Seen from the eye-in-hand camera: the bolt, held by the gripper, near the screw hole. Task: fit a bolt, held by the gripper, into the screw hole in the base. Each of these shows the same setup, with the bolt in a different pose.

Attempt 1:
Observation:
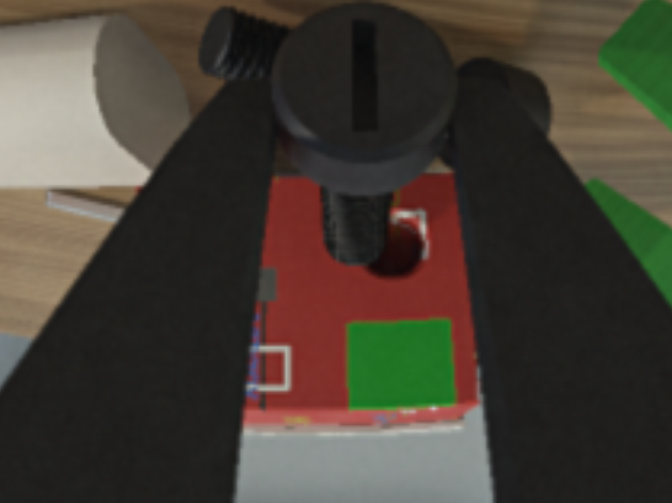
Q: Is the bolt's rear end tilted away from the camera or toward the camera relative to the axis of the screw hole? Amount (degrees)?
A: away, 1°

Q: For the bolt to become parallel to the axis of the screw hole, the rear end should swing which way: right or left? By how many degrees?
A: left, 2°
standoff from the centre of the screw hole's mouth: 5.1 mm

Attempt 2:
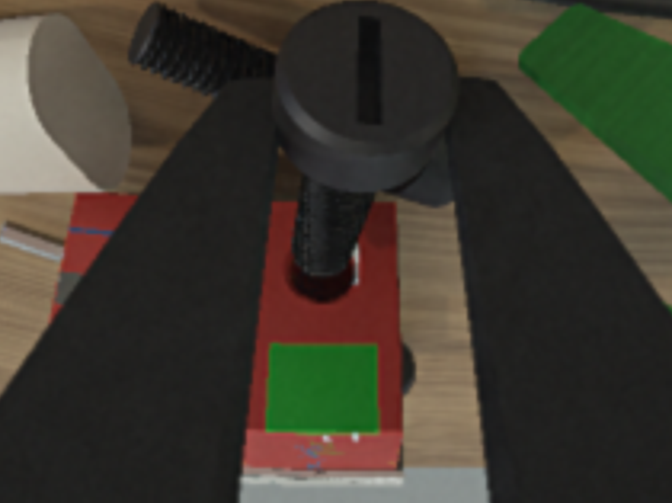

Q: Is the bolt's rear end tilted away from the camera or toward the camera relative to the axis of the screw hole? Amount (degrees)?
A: toward, 5°

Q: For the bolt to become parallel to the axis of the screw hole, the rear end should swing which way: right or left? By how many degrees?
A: left, 7°
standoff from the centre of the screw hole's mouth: 4.7 mm
